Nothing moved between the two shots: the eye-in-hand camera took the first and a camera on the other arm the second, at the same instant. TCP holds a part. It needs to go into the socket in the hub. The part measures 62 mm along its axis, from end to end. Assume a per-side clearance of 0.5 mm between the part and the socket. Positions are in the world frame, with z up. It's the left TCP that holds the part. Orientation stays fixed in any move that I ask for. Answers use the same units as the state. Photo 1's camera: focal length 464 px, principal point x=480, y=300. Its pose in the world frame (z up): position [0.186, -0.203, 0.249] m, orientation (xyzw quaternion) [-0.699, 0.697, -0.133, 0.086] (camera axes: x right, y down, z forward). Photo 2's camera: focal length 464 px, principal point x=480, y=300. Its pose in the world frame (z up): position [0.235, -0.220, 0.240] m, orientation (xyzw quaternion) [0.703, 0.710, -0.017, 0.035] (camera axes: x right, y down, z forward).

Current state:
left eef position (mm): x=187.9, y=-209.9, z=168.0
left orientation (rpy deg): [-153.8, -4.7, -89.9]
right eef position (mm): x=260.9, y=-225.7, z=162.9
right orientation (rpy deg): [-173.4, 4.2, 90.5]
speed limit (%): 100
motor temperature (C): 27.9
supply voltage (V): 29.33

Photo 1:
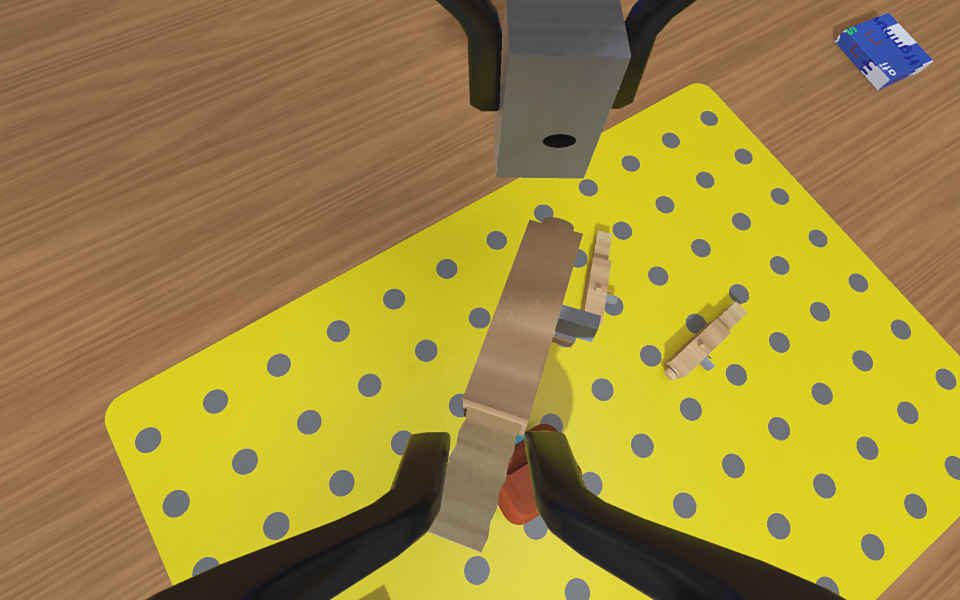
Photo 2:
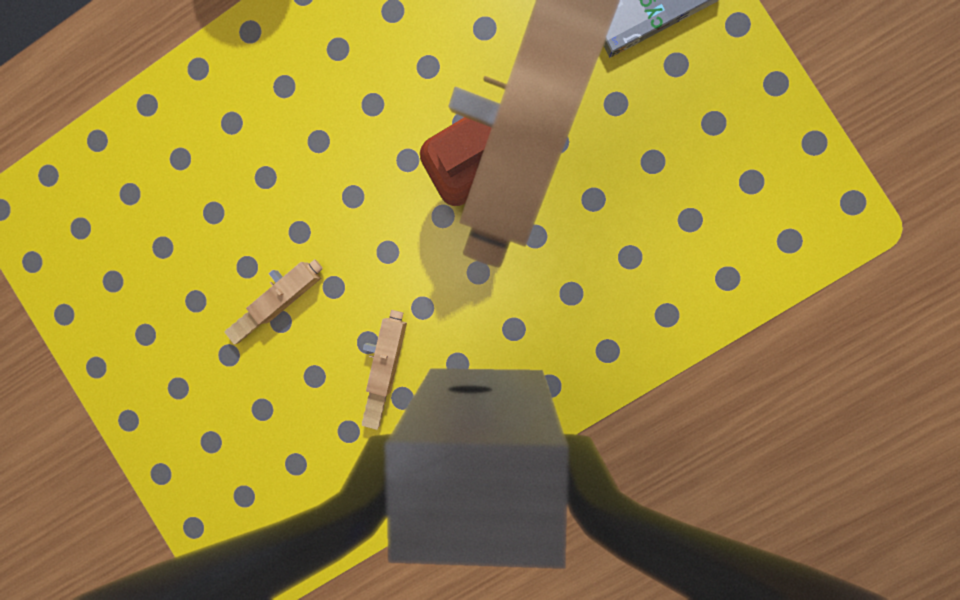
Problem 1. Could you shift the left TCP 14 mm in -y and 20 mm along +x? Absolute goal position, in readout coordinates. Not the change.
x=207.9, y=-223.9, z=168.0
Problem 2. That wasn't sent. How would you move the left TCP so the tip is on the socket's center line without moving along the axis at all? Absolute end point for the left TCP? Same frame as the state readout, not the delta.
x=187.9, y=-211.8, z=168.0
